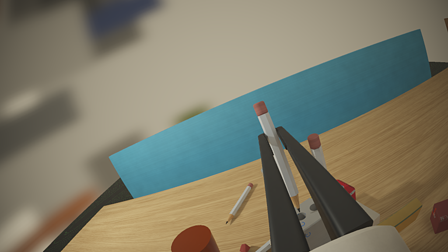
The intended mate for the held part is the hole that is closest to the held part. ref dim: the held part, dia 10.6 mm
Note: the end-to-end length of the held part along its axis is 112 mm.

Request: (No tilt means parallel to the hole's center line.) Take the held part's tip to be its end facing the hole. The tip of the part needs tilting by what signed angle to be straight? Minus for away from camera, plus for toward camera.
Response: -13°

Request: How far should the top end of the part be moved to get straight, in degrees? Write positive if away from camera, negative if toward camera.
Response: -13°

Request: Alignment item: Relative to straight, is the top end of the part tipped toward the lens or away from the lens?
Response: The top end is tipped 13° away from the lens.
